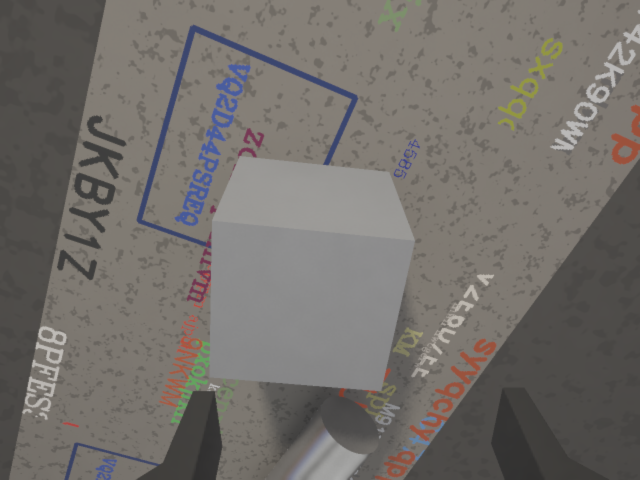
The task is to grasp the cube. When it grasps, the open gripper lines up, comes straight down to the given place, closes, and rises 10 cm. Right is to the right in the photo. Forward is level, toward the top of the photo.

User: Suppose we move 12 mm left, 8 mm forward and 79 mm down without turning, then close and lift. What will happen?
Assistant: It's held firmly, and lifts cleanly.

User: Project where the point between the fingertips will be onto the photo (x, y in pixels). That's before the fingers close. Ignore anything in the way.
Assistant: (314, 254)

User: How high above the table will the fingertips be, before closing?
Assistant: 20 mm

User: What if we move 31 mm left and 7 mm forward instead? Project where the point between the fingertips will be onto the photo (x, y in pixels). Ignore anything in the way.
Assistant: (241, 401)

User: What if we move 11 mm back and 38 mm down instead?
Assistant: (348, 356)
